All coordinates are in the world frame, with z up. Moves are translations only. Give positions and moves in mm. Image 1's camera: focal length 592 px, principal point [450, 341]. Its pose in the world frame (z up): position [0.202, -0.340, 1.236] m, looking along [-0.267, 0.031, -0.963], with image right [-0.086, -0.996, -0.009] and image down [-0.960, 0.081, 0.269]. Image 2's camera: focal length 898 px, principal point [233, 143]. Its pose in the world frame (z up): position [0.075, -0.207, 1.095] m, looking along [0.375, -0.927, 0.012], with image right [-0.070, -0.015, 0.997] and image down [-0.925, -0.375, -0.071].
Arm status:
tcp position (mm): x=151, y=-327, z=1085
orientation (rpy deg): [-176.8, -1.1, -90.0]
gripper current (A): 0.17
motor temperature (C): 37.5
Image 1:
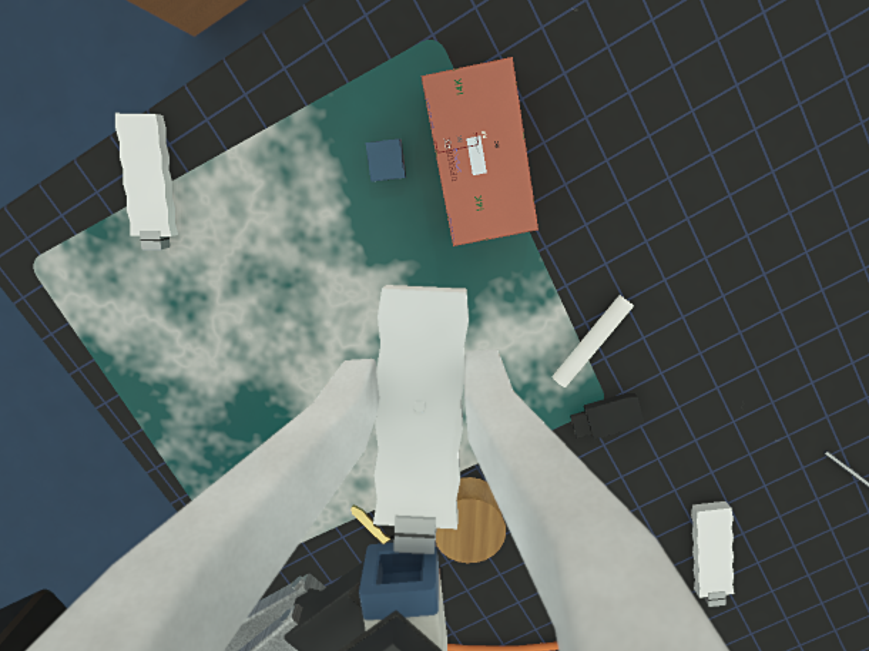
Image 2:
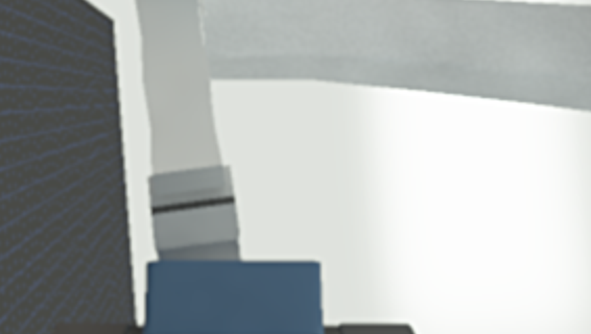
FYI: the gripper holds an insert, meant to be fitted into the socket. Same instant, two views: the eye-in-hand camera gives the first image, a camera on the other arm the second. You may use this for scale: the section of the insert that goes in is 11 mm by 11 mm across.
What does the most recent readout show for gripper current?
0.17 A

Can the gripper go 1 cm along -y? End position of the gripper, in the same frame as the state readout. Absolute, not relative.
x=151, y=-337, z=1085

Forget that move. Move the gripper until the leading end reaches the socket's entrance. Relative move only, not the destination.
x=-4, y=5, z=4
